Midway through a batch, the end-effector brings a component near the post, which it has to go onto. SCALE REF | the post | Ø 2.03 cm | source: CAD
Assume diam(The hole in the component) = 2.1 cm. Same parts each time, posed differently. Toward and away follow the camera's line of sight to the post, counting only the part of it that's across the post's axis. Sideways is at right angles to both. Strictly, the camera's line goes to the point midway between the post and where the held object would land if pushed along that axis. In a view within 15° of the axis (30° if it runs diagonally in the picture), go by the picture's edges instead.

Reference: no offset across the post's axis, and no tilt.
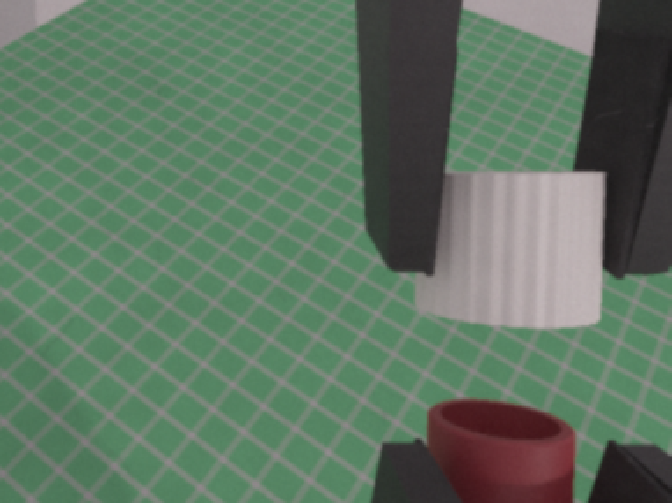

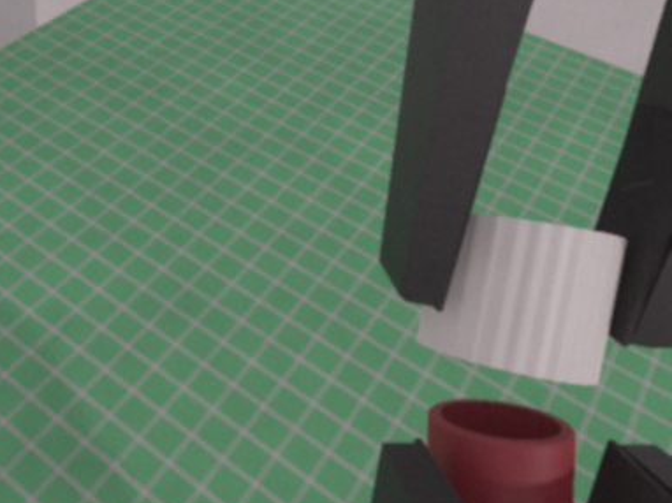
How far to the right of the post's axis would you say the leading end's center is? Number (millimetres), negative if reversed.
0.2

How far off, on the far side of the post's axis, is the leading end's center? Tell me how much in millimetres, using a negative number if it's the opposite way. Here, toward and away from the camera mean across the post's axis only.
-0.2

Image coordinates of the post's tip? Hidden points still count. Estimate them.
(498, 419)

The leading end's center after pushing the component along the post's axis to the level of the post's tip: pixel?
(500, 419)

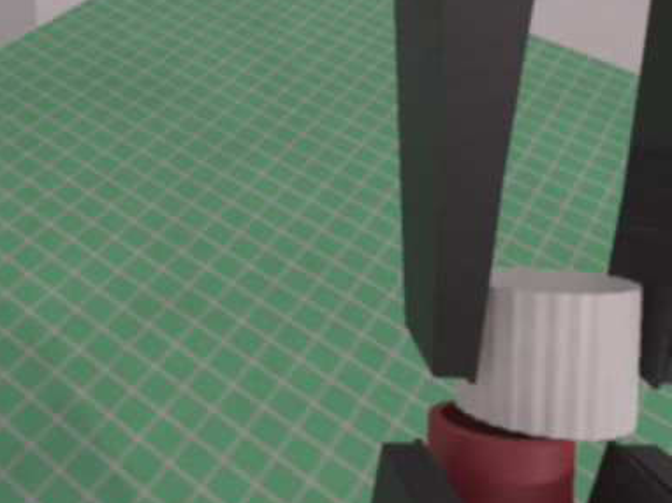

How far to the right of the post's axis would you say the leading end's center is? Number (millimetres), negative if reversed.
5.6

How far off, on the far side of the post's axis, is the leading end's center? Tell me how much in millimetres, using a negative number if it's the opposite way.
7.1

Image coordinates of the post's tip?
(498, 419)

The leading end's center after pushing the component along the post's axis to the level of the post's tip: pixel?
(539, 411)

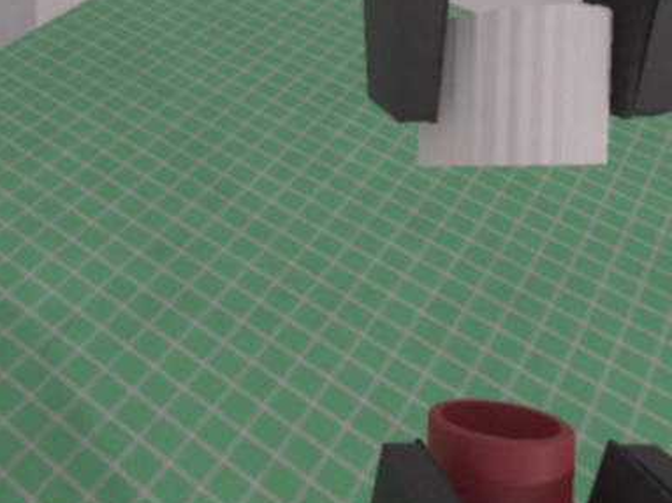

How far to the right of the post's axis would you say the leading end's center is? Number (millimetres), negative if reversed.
0.1

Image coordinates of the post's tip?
(498, 419)

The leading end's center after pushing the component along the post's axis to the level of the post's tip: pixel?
(499, 419)

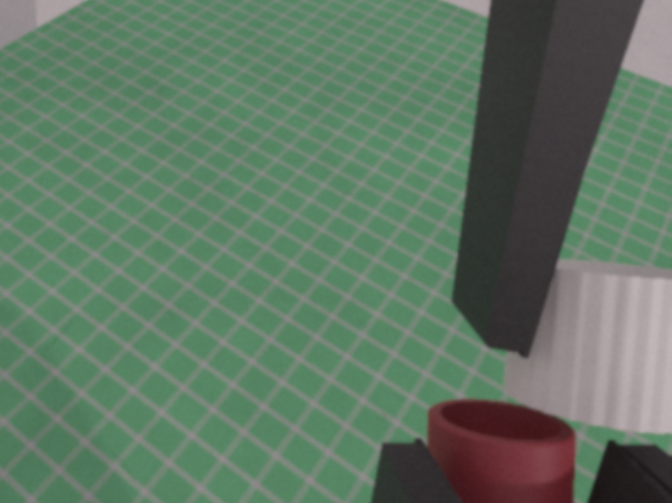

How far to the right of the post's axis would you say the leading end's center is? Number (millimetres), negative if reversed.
12.5

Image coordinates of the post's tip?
(498, 419)

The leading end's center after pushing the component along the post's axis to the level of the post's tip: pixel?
(594, 421)

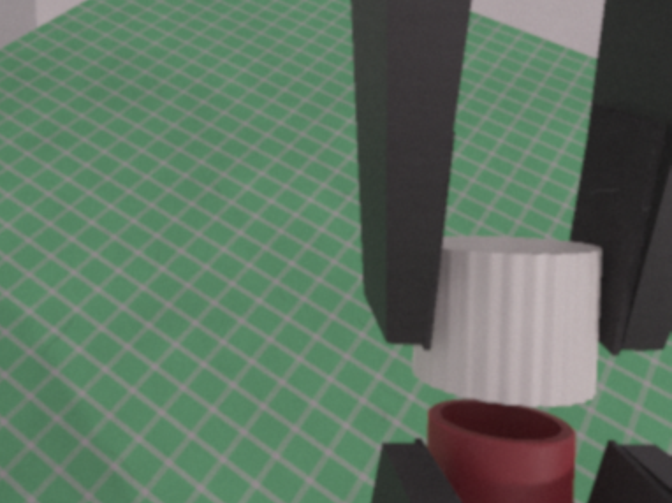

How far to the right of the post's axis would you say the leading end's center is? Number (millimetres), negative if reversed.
-0.1

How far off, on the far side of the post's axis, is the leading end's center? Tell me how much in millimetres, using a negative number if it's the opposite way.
0.0

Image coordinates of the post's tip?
(498, 419)

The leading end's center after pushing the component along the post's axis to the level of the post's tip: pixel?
(497, 419)

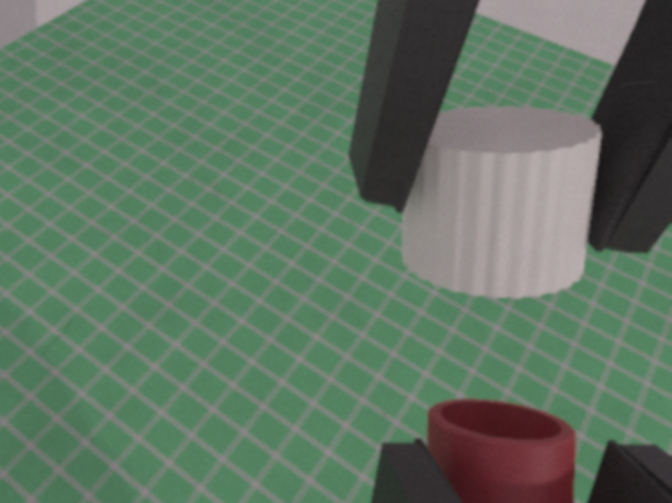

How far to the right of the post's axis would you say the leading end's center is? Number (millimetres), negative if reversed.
-2.2

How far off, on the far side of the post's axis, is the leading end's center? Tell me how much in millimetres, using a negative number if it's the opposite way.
0.2

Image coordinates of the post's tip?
(498, 419)

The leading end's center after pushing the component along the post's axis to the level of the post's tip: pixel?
(483, 416)

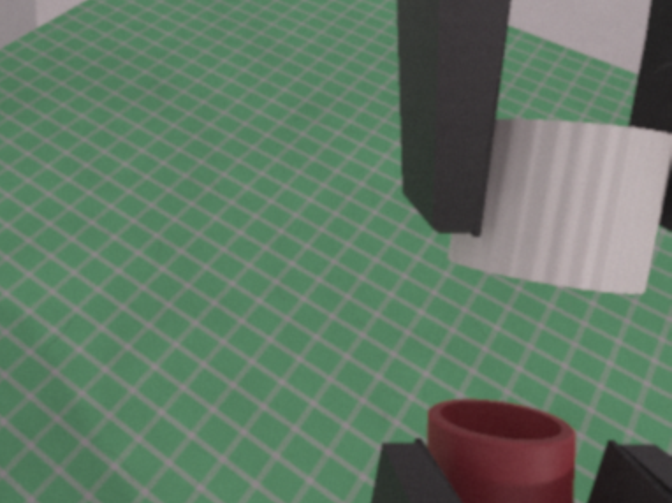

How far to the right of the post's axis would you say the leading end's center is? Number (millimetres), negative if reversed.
4.7

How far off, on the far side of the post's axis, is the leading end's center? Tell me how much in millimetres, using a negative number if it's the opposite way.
-3.0

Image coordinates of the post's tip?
(498, 419)

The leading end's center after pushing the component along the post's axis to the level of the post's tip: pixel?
(534, 431)
